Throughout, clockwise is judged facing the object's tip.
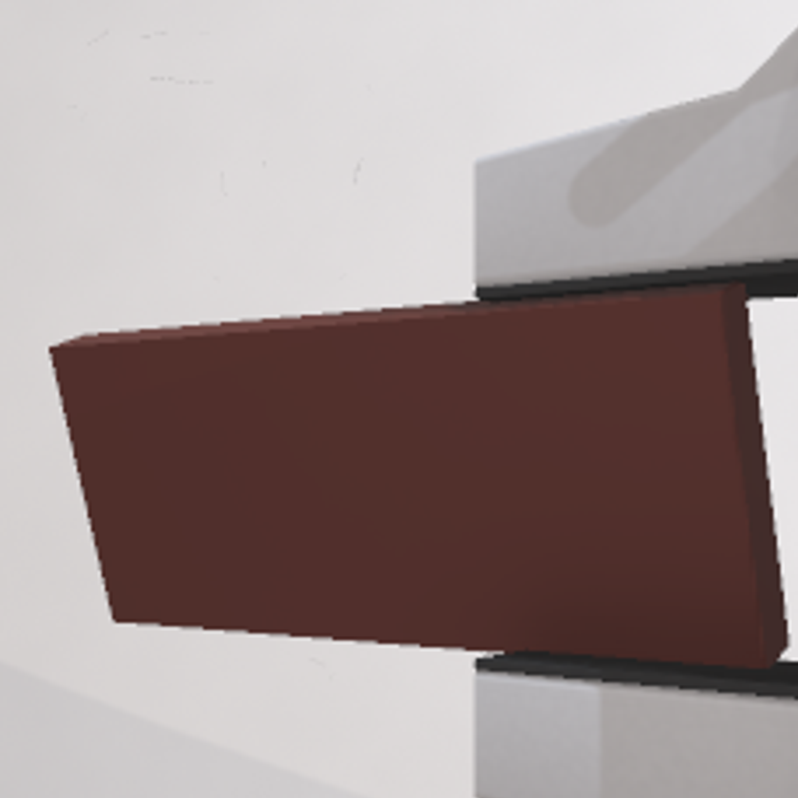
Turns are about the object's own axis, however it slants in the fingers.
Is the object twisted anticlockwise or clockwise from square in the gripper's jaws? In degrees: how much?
18 deg clockwise

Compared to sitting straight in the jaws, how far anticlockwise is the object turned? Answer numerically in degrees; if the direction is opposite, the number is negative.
-18
